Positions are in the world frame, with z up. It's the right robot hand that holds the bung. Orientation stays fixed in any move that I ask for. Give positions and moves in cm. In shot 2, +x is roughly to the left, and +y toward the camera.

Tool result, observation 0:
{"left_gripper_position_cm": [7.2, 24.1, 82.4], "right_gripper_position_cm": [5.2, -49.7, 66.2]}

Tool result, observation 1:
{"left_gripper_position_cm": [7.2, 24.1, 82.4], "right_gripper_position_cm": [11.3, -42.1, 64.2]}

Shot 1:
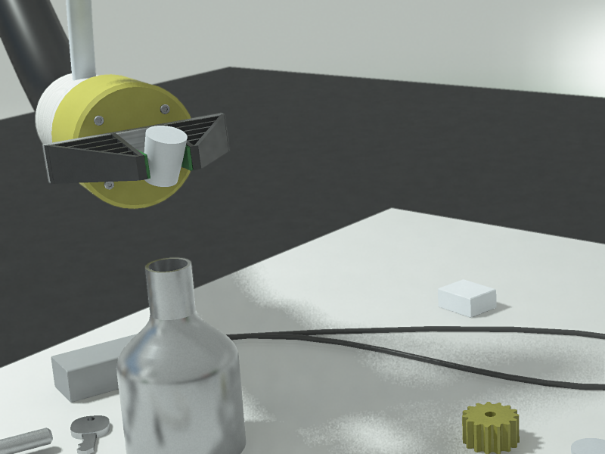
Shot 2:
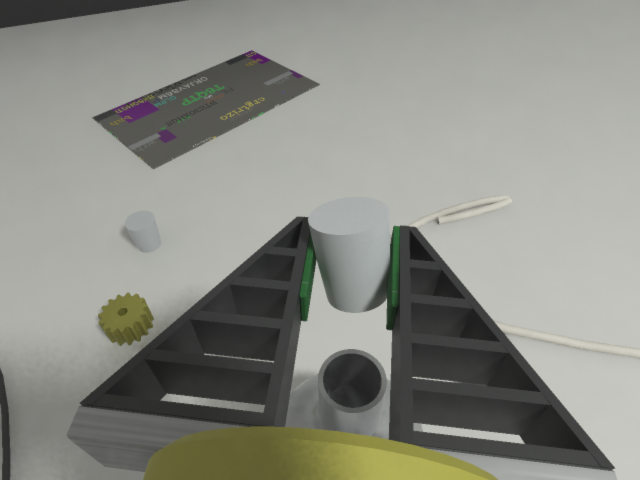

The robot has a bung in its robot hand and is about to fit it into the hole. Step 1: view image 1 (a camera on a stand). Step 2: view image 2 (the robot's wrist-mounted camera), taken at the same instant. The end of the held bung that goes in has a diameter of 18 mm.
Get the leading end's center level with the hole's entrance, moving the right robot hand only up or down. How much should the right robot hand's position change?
[0.0, 0.0, -4.3]
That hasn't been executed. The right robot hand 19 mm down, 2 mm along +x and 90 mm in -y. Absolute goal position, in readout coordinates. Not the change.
[11.5, -51.1, 62.3]
